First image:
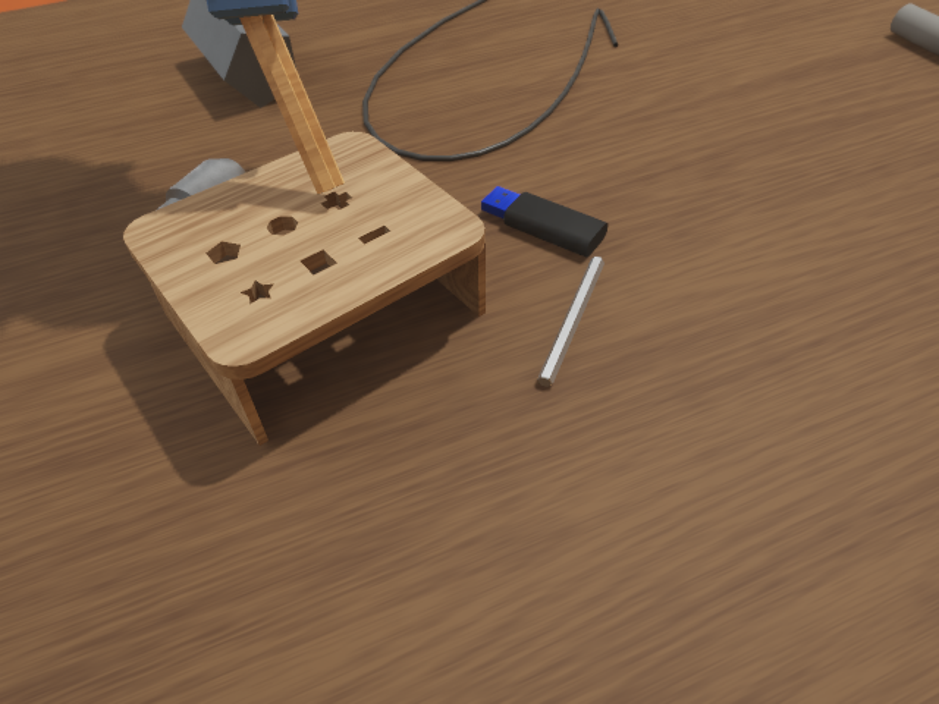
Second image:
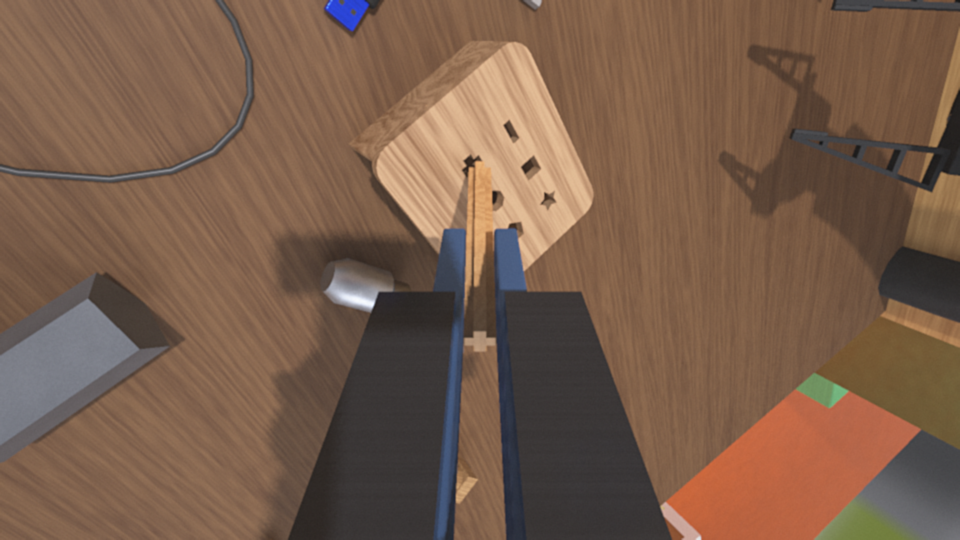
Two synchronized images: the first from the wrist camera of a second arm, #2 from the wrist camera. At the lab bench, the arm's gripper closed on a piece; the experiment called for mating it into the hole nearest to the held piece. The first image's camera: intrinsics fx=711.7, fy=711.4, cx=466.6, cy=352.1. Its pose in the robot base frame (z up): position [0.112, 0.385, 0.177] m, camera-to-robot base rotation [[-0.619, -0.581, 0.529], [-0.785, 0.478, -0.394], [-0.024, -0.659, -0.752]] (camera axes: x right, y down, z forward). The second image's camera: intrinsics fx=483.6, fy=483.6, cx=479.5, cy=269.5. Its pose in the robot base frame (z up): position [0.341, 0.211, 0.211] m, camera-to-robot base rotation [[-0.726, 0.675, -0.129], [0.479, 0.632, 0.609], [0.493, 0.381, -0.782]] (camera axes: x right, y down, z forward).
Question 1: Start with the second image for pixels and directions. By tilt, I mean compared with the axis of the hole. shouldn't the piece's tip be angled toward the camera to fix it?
yes
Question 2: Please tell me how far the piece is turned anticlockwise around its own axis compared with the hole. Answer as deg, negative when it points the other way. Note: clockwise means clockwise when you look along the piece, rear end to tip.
-29
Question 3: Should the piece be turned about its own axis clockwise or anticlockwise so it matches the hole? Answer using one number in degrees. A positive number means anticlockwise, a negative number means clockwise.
29
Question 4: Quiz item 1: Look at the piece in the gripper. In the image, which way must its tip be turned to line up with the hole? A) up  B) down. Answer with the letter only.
B
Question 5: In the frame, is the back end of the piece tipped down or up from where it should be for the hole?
down
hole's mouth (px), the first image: (336, 200)
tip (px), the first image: (331, 188)
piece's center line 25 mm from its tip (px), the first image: (297, 111)
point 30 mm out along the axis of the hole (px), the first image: (320, 116)
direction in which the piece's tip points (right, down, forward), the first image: [0.35, 0.88, 0.33]
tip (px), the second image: (480, 170)
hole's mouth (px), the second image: (472, 166)
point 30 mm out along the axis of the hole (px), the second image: (512, 183)
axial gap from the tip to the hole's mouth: 5 mm
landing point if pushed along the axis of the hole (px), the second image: (473, 168)
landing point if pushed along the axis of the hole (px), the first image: (333, 201)
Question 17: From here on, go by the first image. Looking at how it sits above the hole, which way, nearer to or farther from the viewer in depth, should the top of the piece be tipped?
Toward the viewer
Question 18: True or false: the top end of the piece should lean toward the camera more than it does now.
True
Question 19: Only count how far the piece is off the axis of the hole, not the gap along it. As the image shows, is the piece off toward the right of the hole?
No
